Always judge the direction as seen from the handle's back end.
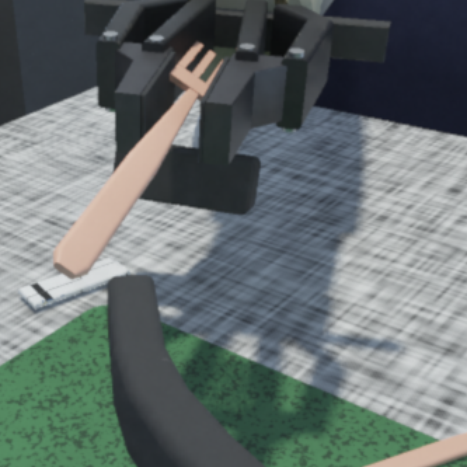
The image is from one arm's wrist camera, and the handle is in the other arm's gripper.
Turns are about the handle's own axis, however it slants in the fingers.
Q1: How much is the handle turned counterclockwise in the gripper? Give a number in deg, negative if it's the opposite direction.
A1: 30
